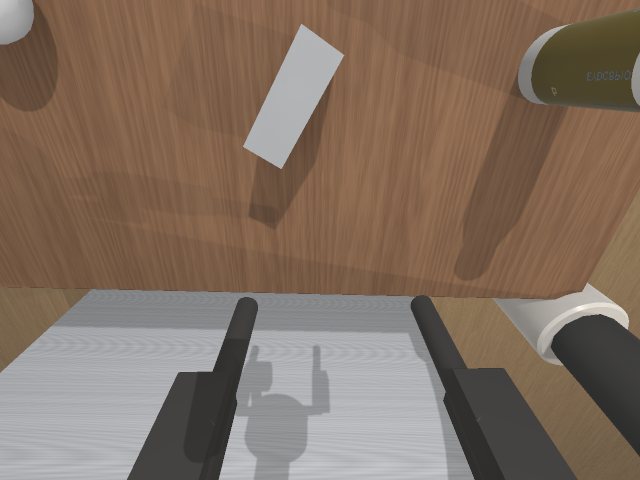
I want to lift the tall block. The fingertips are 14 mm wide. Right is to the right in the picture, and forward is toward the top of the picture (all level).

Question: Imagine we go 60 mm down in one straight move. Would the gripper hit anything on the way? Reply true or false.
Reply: false
